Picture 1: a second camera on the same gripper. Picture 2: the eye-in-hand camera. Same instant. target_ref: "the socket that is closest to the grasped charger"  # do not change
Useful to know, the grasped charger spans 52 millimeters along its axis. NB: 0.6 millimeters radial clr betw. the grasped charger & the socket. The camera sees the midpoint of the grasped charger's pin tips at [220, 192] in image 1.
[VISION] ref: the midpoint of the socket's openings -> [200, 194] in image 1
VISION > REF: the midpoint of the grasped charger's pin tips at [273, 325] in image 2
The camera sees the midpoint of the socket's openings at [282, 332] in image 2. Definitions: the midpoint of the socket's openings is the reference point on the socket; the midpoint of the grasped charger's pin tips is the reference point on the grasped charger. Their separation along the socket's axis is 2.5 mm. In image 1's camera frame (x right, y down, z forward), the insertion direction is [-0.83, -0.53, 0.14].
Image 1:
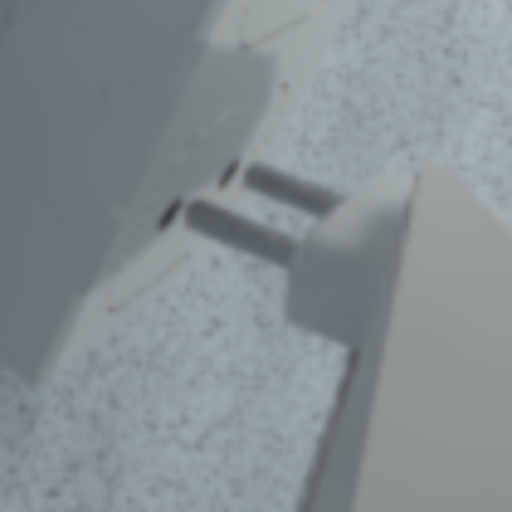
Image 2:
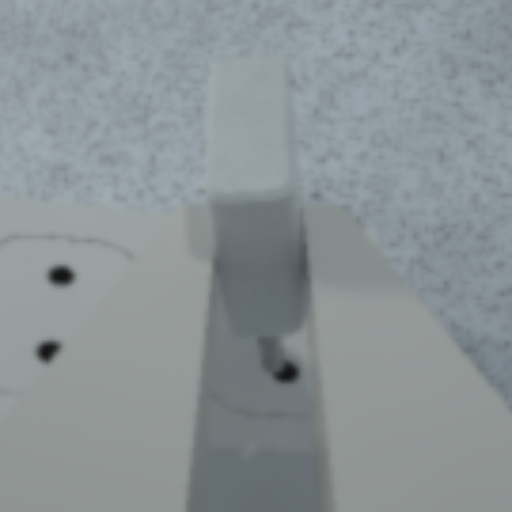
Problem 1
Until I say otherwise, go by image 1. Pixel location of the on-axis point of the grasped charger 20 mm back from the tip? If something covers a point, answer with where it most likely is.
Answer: [350, 244]
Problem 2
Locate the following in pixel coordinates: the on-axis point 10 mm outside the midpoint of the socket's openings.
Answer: [258, 233]
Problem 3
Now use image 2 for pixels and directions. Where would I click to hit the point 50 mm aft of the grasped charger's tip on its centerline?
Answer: [250, 126]
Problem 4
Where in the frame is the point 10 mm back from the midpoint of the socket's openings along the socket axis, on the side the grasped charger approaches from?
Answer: [291, 299]
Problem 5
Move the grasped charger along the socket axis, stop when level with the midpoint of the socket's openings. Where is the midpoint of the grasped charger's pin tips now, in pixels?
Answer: [270, 333]
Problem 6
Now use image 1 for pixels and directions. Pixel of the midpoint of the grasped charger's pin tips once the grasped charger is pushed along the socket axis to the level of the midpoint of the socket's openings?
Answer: [205, 182]
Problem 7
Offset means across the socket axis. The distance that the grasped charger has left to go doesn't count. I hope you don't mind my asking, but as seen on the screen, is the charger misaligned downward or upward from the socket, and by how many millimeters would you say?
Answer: Upward, 1.8 mm
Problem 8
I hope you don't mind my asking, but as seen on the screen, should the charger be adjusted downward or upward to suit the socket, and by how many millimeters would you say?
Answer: Downward, 1.8 mm
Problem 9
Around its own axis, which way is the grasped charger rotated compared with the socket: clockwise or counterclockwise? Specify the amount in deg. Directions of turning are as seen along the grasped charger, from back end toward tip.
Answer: Clockwise, 1°
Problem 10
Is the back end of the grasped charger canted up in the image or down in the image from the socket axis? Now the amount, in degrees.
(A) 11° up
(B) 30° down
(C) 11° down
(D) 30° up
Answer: A
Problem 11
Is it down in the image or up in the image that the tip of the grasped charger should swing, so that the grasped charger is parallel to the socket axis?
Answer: Up
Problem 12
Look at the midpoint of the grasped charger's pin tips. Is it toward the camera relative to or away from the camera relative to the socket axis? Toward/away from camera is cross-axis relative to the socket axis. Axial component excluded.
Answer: Toward
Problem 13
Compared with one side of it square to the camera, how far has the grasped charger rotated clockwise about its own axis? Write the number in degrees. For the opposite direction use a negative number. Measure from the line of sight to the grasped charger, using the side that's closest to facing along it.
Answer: -25
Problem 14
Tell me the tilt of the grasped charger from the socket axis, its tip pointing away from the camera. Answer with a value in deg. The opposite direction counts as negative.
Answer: 6
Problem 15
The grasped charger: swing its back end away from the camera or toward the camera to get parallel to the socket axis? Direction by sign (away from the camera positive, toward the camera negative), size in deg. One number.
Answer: 6
